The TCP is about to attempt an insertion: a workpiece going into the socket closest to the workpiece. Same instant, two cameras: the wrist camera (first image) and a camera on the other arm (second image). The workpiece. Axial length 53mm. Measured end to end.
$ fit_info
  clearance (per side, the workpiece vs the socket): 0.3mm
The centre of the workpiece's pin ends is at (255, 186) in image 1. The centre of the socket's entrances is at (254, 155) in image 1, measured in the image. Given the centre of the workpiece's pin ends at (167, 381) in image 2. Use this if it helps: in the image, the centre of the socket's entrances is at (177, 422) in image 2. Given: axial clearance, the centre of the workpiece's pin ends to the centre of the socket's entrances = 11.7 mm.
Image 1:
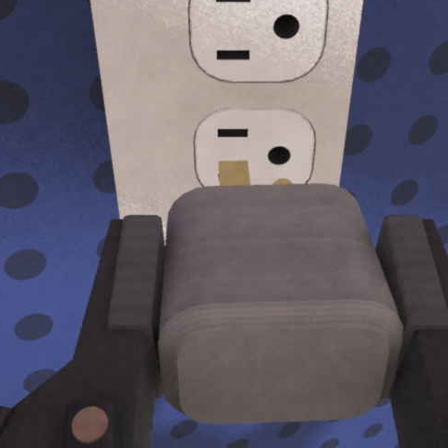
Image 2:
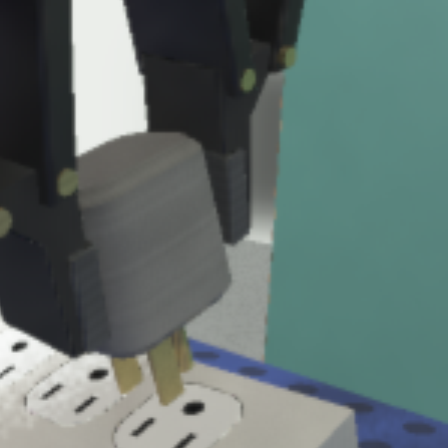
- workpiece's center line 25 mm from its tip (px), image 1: (265, 260)
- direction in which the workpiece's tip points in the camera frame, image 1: [-0.04, -0.54, 0.84]
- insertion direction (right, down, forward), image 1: [0.00, -0.59, 0.80]
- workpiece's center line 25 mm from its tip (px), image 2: (140, 282)
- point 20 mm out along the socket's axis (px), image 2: (158, 350)
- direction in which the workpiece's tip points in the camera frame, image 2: [0.21, 0.88, 0.43]
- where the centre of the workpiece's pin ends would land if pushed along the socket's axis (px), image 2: (178, 422)
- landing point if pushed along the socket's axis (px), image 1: (254, 156)
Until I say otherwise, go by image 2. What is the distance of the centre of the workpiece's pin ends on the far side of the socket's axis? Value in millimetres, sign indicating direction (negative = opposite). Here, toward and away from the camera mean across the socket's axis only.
0
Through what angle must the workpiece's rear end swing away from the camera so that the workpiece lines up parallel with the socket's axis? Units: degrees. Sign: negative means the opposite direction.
-4.4
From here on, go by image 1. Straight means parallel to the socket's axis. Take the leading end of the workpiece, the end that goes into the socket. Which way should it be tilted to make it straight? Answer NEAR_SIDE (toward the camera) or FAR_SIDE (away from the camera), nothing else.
NEAR_SIDE
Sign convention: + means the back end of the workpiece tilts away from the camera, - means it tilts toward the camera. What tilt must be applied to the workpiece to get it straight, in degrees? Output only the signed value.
+3.7
